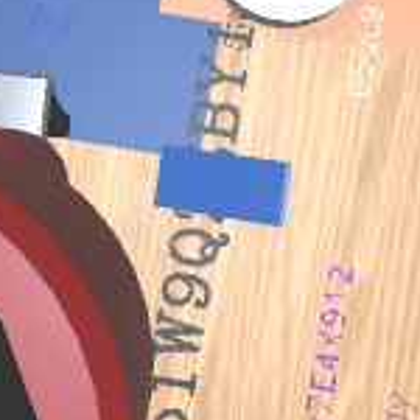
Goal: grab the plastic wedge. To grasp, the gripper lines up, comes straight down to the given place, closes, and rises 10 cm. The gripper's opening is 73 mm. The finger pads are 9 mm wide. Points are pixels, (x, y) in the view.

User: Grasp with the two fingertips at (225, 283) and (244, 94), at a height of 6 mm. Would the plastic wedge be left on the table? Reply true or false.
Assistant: false
